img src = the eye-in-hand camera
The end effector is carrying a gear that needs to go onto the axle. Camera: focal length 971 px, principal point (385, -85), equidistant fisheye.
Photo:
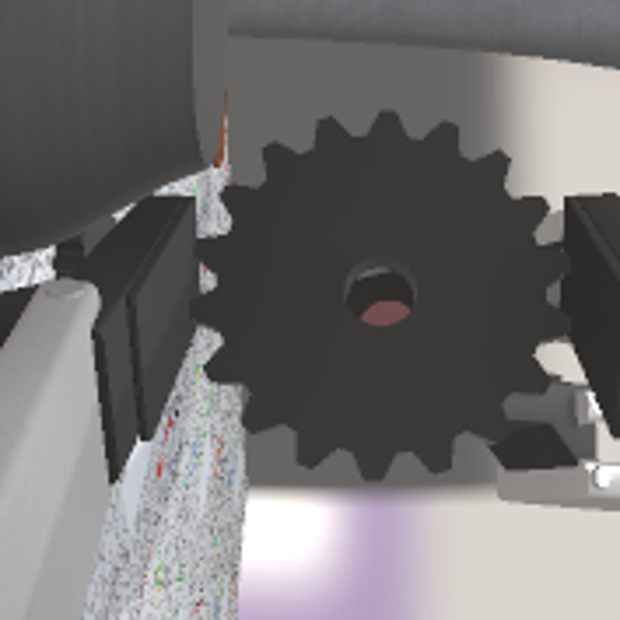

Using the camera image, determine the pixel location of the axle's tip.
(389, 329)
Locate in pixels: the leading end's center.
(380, 300)
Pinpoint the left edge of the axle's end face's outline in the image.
(359, 329)
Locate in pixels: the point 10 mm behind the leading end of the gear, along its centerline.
(380, 291)
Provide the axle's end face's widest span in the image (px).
61 px
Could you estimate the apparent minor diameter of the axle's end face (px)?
58 px
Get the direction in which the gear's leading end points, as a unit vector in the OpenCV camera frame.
[-0.01, 0.51, 0.86]
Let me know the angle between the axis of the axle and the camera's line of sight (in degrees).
10.3°
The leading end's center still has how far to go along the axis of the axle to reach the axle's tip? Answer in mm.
Hard to tell when looking along the axis: probably 4 to 21 mm. A side view would help.
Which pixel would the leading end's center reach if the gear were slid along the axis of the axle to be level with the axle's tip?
(376, 309)
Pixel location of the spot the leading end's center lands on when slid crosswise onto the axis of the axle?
(394, 321)
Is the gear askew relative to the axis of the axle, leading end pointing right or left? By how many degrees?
Right, 4.6°
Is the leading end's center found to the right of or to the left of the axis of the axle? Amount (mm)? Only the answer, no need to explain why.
Left, 2.1 mm
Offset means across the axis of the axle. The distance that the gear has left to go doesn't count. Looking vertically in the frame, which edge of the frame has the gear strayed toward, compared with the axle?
The top edge
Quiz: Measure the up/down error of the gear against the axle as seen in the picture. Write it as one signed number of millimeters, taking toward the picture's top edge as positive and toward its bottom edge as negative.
+3.3 mm
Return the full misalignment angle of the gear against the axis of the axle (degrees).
5.2°
